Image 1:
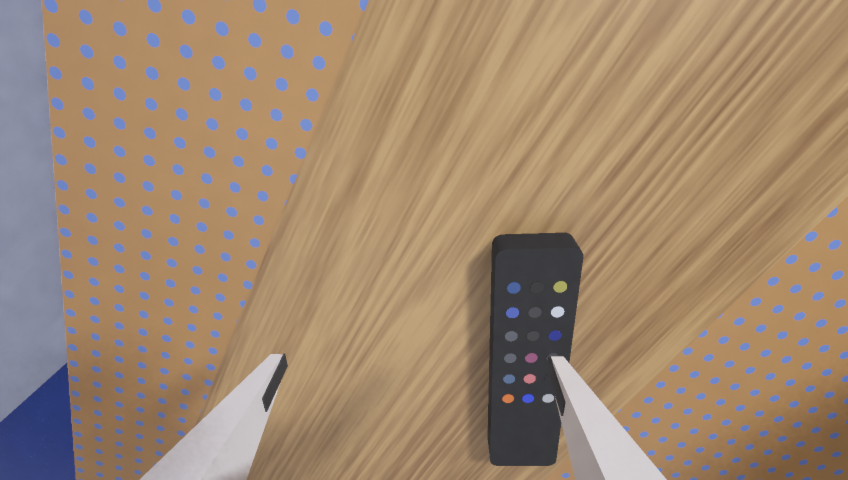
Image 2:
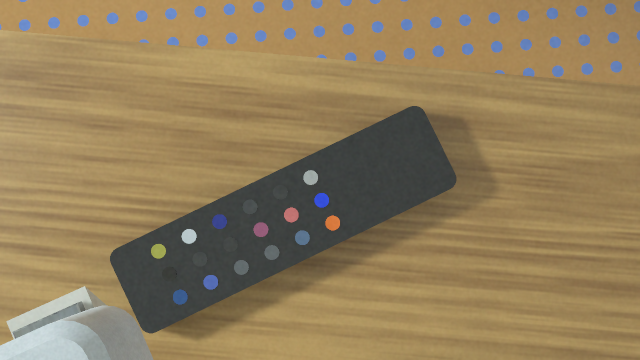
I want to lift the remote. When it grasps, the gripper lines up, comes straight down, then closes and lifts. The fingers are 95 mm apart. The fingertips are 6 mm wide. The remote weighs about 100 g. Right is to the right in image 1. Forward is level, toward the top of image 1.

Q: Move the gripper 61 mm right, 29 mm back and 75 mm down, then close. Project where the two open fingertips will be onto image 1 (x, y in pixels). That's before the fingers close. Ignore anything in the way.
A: [447, 306] and [622, 307]

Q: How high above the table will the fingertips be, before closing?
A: 14 mm

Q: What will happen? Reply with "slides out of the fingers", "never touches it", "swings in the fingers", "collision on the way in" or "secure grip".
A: secure grip
